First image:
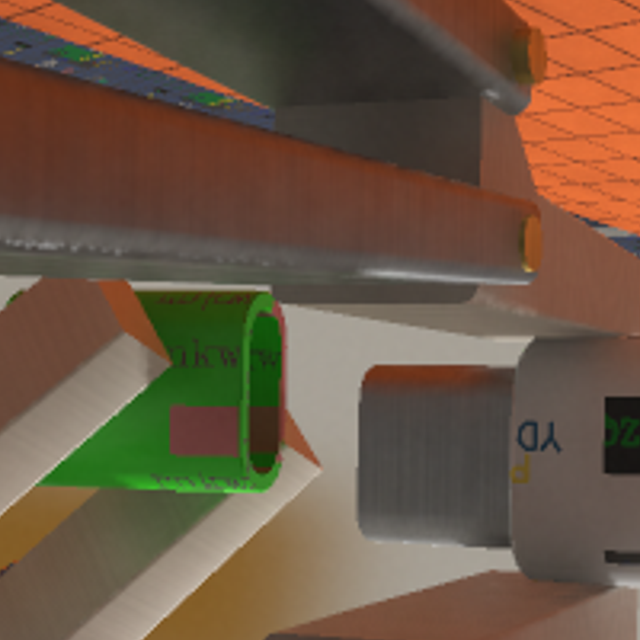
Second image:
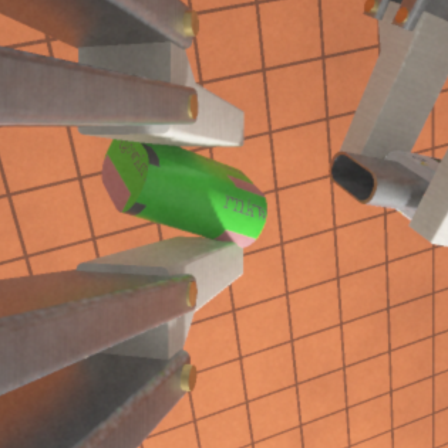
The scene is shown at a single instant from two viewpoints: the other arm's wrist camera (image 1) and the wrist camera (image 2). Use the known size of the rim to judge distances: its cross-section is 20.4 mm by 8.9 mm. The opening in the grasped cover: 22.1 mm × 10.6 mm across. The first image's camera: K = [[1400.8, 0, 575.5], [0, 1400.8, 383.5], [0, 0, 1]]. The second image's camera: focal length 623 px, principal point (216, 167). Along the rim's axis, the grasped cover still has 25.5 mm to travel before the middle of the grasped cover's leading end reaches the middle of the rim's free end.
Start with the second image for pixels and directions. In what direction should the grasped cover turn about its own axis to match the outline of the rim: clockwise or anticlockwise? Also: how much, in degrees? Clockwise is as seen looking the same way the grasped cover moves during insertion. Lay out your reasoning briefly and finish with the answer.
Across its leading end, its midline runs from (224, 231) to (252, 181)
Matched to the rim, that would run from (225, 231) to (252, 181)
So it's rolled about 1° clockwise
Answer: Anticlockwise, 1°
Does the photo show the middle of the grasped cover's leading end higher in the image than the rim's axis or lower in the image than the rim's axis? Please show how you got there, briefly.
Leading end at (238, 206), rim at (351, 176)
Gap along the axis ≈ 25.5 mm
Pushed straight on, it lands at (316, 216)
Its miss has a component of 44.1 px toward the bottom of the picture
Scale that way ≈ 3.68 px/mm
Offset = 44.1 / 3.68 = 12.0 mm
Answer: Lower
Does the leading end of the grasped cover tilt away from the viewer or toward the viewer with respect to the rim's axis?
Away
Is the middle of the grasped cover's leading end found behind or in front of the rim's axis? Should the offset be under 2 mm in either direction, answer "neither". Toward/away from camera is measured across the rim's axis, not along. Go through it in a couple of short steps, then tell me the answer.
The second image: leading end at (238, 206), rim at (351, 176)
The first image: leading end at (265, 391), rim at (377, 452)
Let g be the gap along the axis, d the offset away from the second image's camera, and s the offset downward in the second image
s ≈ 12.0 mm
In the second image it looks 27.1 mm out along the axis: 0.76 g + 0.65 d - 0.03 s = 27.1
In the first image it looks -7.6 mm across the axis (down is positive): -0.94 d + 0.34 s = -7.6
Solving: g = 25.5 mm, d = 12.4 mm
Answer: Behind
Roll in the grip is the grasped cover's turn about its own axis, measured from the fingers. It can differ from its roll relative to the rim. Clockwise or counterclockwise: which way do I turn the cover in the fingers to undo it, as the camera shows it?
counterclockwise
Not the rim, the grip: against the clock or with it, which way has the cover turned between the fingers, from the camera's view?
with
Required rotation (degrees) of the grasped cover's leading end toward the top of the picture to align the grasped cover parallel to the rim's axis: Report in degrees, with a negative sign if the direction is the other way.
10
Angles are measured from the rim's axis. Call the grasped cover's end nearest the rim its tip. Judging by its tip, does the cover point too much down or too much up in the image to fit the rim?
down
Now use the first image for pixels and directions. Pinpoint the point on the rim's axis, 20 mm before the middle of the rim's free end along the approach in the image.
(230, 448)
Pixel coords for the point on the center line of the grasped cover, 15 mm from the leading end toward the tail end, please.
(159, 389)
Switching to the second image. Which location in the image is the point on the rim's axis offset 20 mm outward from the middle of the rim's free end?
(289, 166)
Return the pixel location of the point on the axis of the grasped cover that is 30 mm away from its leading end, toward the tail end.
(139, 173)
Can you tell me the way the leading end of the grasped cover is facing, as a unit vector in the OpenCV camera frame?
[0.80, 0.30, 0.52]
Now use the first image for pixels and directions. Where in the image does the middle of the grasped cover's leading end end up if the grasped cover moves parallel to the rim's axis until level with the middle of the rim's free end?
(438, 394)
